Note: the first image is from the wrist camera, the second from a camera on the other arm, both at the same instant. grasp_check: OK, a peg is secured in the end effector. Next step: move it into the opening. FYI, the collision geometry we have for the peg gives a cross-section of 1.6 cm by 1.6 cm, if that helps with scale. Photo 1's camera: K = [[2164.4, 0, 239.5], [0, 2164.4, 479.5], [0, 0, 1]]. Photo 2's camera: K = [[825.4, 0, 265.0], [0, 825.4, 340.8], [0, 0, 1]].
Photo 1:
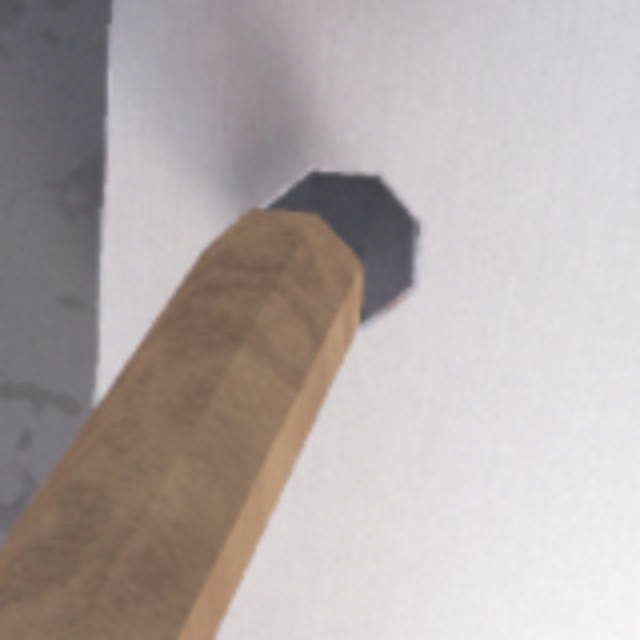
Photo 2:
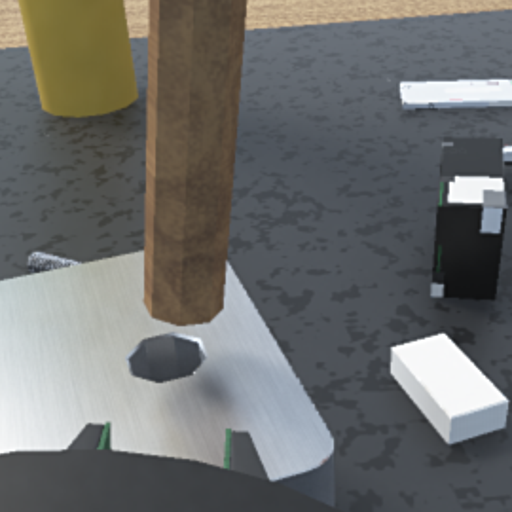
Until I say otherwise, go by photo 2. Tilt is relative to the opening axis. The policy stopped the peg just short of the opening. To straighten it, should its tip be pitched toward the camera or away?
Its tip should be pitched away from the camera.
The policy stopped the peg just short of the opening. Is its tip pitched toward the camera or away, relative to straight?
Its tip is pitched toward the camera.
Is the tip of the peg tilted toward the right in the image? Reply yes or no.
no
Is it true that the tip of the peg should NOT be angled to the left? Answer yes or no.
yes
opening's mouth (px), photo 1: [338, 250]
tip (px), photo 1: [282, 287]
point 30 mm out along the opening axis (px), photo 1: [331, 368]
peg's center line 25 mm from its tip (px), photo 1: [223, 390]
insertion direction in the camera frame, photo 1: [0.06, -0.46, 0.89]
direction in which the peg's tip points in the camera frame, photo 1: [0.23, -0.45, 0.87]
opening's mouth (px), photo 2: [166, 356]
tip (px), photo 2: [183, 305]
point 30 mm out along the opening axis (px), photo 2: [147, 239]
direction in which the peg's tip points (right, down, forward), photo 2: [-0.09, 0.84, 0.53]
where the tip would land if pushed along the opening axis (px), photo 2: [190, 352]
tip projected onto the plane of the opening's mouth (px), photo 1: [287, 241]
